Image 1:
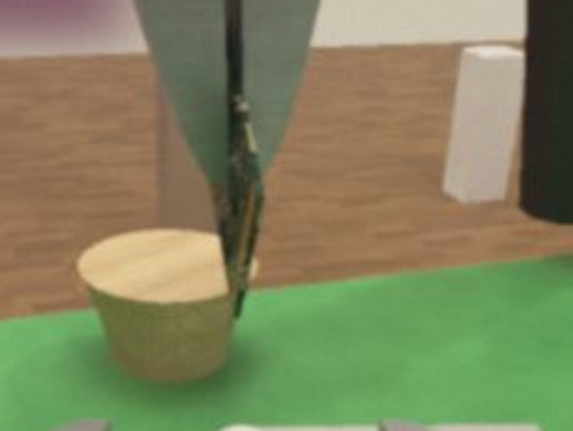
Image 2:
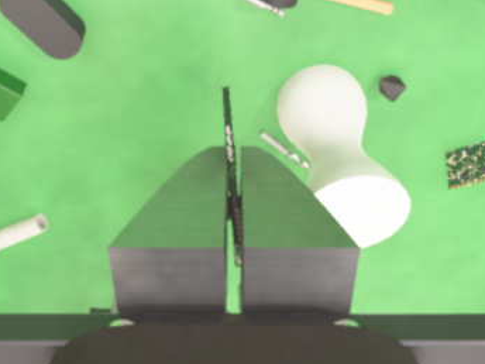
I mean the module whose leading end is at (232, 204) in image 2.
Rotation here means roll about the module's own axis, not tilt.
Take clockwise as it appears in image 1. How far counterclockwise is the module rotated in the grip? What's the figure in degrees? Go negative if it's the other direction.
-5
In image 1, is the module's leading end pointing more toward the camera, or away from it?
Toward
